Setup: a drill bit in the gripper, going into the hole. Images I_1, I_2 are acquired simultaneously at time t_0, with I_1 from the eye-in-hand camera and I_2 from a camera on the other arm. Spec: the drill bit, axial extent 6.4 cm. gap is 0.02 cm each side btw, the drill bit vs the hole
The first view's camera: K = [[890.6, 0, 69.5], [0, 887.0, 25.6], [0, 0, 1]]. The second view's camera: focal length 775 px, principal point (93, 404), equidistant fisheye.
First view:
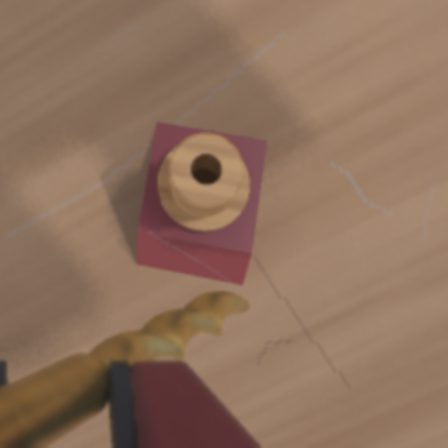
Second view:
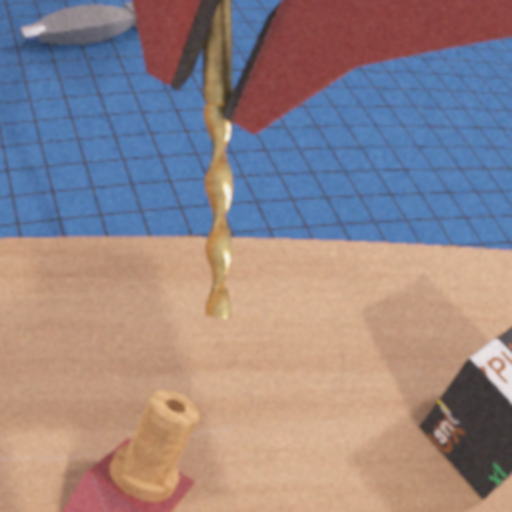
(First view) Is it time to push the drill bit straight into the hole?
No. Swing the drill bit's back end 20° right and 8° up in the image, pivoting on its leading end. Move the drill bit 0.1 cm left and 1.8 cm up in the image. Then slide it straight in.
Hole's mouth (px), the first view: (206, 169)
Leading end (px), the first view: (230, 304)
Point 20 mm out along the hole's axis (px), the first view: (210, 147)
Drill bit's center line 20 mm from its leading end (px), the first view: (162, 341)
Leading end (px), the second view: (217, 315)
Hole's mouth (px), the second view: (175, 405)
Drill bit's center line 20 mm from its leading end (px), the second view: (218, 200)
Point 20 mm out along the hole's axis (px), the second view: (213, 324)
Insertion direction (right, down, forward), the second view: [-0.30, 0.77, 0.56]
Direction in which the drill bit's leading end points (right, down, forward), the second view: [0.07, 0.80, 0.59]
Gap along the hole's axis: 3.1 cm
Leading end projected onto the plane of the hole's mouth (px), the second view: (153, 454)
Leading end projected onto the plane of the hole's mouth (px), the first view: (218, 302)

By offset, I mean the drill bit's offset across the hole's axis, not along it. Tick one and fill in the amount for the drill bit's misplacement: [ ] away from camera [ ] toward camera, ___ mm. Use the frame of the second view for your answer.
Toward camera, 19 mm

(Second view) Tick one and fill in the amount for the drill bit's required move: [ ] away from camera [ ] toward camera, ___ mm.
Away from camera, 19 mm
